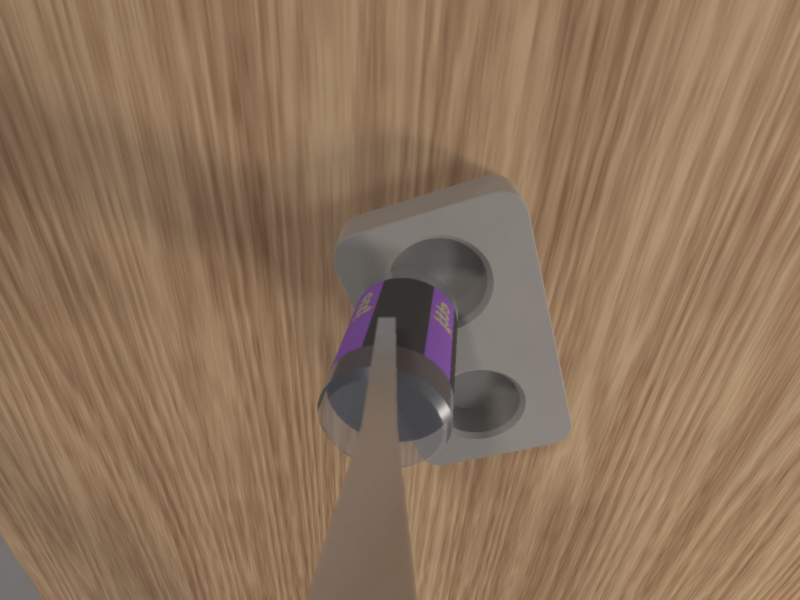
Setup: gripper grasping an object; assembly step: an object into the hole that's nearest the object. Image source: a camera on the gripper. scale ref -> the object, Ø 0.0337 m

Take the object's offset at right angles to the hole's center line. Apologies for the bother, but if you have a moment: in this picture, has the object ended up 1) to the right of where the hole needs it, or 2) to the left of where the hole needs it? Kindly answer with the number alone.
2
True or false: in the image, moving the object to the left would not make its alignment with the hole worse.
False
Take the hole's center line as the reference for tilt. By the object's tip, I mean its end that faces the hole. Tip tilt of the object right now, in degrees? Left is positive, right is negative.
-5.9°
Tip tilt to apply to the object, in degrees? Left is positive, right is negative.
+5.9°
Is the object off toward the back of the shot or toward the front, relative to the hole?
Toward the back
